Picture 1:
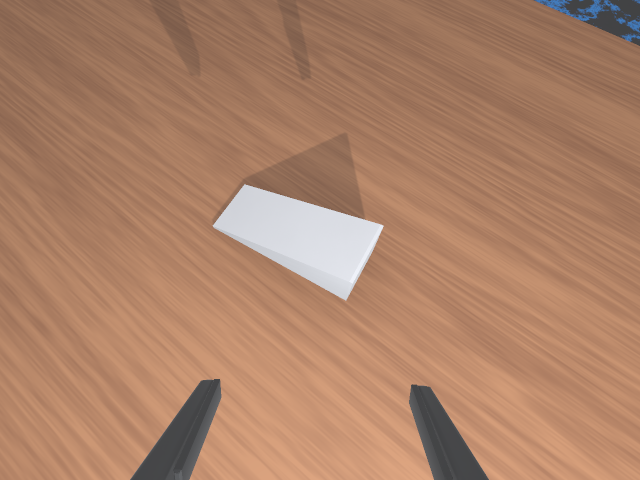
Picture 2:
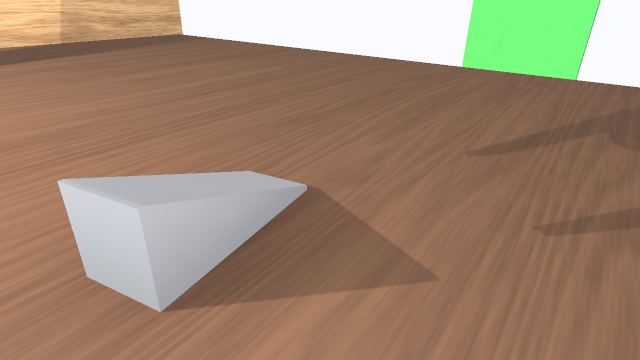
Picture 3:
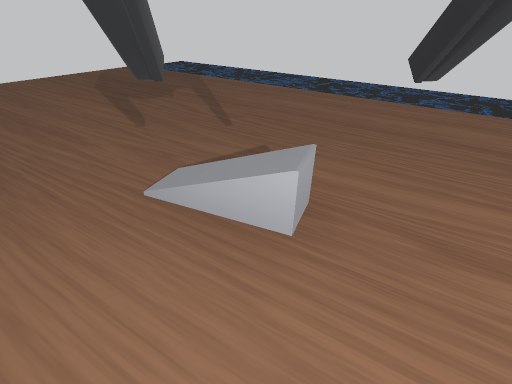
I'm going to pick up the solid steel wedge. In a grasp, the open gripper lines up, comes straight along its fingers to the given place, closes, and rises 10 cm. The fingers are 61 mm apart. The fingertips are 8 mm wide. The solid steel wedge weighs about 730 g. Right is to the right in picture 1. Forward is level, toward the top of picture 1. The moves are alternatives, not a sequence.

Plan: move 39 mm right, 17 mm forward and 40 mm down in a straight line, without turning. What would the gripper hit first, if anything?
Nothing

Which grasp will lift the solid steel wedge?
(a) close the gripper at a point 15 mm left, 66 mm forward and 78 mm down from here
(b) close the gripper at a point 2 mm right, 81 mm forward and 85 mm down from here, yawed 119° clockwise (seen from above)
(b)

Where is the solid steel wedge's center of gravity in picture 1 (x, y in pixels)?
[310, 241]
